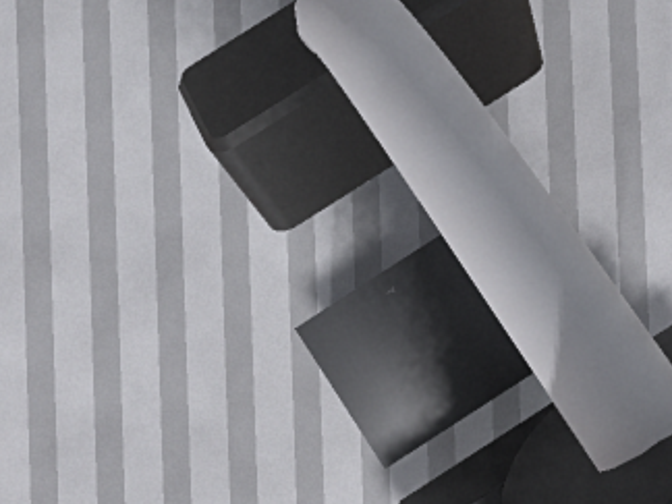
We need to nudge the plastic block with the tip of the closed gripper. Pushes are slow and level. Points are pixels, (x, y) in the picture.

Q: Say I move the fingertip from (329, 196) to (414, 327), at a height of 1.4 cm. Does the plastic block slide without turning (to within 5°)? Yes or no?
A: Yes

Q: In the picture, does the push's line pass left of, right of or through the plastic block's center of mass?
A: Through it

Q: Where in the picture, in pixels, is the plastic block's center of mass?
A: (422, 343)

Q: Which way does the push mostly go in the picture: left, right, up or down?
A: down
